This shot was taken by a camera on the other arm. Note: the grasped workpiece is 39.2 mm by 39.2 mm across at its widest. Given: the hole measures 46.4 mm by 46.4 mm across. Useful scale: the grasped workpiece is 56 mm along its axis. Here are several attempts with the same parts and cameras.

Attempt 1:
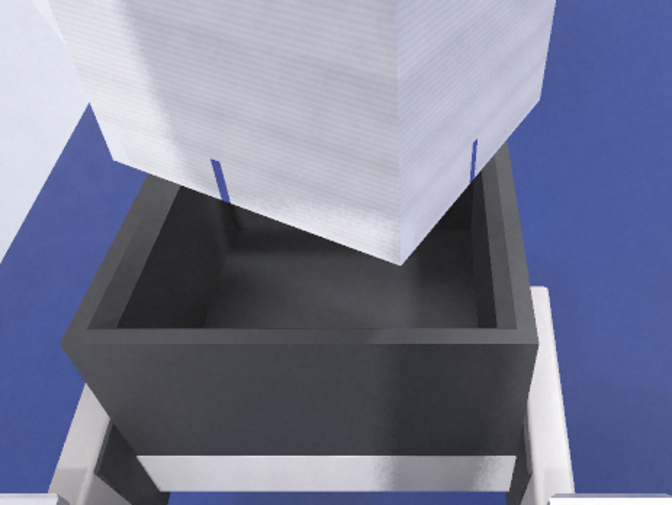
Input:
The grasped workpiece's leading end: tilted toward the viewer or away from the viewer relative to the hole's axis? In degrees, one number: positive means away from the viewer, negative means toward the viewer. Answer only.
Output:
0
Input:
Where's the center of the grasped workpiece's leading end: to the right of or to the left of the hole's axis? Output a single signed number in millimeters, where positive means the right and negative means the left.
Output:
+4
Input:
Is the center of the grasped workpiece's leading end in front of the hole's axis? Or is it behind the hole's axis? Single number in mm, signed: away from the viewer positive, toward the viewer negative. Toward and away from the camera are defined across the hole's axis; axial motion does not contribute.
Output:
-1
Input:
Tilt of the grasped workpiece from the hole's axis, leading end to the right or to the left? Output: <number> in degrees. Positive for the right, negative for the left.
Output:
-1
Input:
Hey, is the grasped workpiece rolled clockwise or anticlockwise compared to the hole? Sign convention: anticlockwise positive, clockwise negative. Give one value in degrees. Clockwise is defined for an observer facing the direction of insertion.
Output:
-28
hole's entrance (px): [325, 200]
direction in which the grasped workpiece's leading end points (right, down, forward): [-0.02, 0.66, 0.75]
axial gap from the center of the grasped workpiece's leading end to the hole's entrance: 12 mm

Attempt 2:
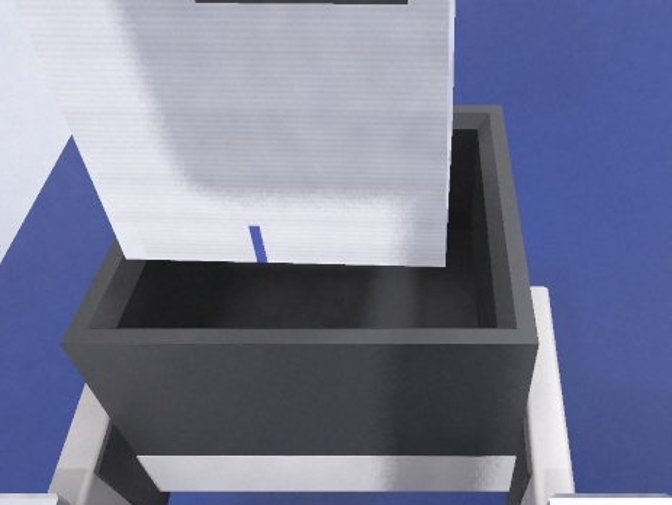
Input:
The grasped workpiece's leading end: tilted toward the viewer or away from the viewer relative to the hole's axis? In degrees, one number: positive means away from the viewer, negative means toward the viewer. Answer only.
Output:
-4
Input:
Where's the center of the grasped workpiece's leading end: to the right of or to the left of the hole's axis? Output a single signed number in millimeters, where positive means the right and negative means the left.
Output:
-1
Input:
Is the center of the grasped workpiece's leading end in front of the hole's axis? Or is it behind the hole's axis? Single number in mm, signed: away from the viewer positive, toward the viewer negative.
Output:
+3
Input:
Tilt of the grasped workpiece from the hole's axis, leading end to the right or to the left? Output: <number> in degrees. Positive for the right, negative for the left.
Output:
0
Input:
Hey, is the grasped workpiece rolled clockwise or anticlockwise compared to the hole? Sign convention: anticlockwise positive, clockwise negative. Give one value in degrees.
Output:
-3
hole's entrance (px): [325, 200]
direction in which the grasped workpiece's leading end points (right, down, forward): [0.01, 0.71, 0.71]
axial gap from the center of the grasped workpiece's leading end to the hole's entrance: 2 mm

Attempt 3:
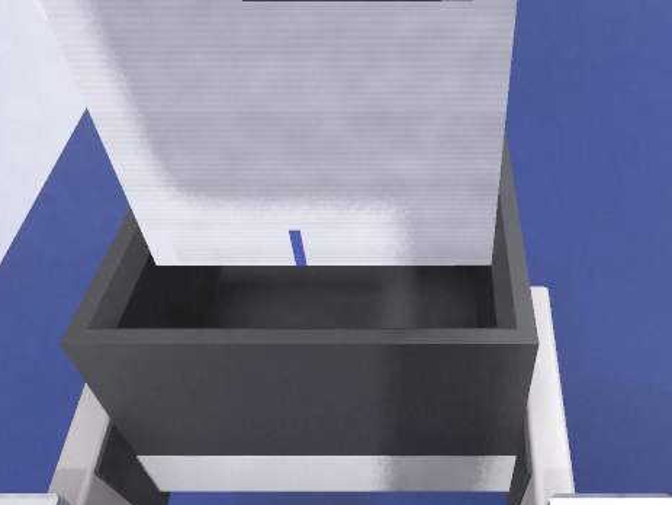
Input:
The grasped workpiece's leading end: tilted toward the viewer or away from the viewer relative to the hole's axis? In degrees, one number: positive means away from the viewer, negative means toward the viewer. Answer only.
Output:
0
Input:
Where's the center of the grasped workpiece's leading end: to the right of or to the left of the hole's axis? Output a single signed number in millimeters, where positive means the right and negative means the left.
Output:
+3
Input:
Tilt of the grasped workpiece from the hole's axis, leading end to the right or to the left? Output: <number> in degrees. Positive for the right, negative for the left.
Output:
0
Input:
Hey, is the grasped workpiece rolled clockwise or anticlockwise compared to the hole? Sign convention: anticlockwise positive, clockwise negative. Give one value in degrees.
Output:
0
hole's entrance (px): [325, 200]
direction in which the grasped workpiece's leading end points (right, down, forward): [0.00, 0.66, 0.75]
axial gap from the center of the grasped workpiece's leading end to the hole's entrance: 5 mm

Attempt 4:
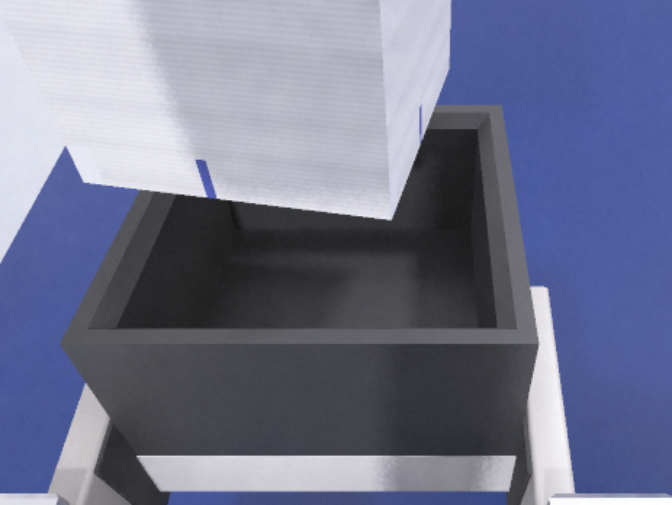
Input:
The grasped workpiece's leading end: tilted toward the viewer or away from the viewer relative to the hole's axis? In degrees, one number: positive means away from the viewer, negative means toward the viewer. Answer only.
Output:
0
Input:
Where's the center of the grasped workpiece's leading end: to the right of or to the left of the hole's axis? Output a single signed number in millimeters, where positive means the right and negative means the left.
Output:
-3
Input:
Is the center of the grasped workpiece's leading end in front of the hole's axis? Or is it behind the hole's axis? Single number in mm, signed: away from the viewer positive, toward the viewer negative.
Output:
+8
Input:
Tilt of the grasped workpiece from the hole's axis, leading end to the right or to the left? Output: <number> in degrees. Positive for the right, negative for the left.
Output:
0
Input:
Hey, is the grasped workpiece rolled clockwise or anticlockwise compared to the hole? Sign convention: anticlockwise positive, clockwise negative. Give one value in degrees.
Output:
-11
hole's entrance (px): [325, 200]
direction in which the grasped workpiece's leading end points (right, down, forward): [0.00, 0.66, 0.75]
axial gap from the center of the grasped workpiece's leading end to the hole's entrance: 9 mm

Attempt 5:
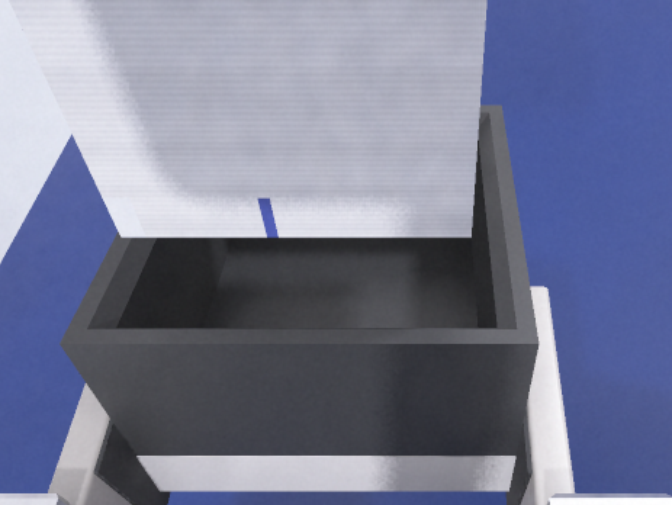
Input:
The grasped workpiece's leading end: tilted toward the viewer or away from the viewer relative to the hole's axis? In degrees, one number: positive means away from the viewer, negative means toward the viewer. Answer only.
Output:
0
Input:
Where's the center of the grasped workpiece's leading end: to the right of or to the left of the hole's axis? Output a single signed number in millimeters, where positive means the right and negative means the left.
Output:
0
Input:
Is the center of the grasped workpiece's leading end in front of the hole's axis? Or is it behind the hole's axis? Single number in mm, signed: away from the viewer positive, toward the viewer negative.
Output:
0
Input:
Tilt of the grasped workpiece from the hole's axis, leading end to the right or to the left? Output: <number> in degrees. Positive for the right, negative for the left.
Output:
0
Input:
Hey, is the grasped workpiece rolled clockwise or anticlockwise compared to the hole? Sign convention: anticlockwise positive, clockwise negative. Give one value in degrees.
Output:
0
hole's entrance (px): [325, 200]
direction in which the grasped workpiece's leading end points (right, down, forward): [0.00, 0.66, 0.75]
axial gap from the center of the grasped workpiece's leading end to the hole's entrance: 9 mm

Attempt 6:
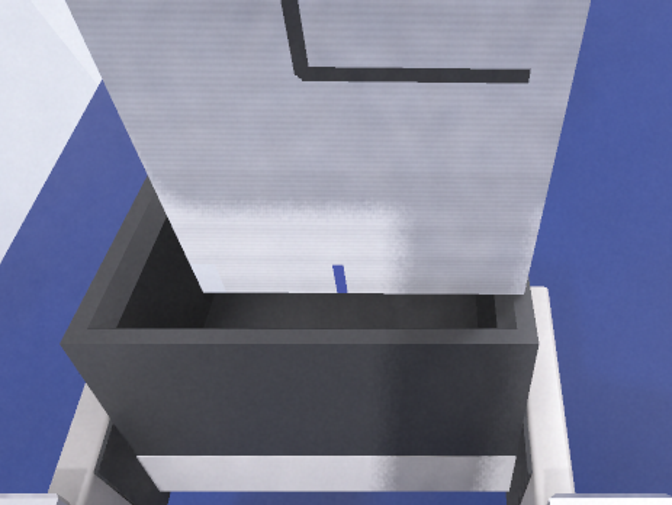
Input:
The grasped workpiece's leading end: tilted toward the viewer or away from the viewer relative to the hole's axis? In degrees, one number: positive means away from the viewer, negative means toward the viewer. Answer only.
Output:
+8
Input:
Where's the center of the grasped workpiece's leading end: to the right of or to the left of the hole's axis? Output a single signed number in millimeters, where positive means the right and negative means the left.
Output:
+7
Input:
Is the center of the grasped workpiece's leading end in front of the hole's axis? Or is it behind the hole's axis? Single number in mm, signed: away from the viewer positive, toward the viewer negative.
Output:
-1
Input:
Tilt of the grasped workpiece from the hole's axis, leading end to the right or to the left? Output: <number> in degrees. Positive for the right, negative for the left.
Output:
+1
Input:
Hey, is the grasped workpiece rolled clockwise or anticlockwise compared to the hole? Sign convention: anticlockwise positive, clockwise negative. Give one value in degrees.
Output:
0
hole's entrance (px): [325, 200]
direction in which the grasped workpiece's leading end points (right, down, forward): [-0.01, 0.54, 0.84]
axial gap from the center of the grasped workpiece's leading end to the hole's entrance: 3 mm

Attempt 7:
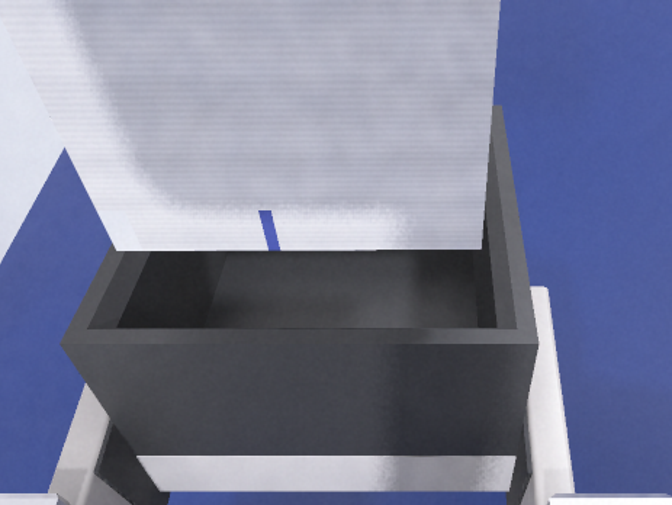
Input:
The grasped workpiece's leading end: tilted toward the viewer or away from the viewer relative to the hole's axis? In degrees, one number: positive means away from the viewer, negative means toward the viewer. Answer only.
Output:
0
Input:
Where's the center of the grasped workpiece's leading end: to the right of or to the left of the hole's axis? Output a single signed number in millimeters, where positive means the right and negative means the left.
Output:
0
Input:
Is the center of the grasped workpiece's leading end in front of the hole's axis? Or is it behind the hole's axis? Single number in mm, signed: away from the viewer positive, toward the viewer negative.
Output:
-3
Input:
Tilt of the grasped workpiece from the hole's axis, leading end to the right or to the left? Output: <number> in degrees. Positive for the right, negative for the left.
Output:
0
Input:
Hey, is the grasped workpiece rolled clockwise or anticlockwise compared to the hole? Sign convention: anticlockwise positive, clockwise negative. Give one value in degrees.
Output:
0
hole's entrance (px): [325, 200]
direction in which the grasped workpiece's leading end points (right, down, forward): [0.01, 0.66, 0.75]
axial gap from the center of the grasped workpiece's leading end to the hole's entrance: 10 mm

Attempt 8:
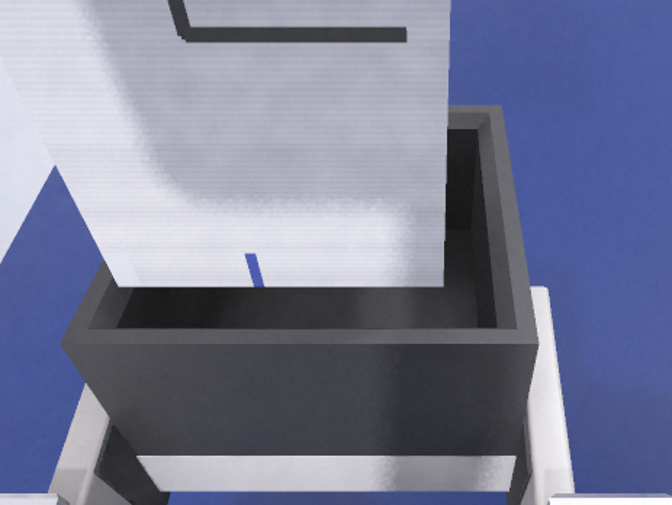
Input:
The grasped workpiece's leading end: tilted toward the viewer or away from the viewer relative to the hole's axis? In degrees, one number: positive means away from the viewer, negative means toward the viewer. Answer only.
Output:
0
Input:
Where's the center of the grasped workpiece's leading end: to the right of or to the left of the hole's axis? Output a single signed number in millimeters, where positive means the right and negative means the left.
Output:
-3
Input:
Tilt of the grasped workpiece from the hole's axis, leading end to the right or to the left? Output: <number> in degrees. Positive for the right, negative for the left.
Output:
0
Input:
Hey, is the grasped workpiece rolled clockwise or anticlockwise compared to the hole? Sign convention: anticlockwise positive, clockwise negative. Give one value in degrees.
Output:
0
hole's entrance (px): [325, 200]
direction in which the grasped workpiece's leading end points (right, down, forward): [0.00, 0.66, 0.75]
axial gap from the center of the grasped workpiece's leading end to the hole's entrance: 2 mm
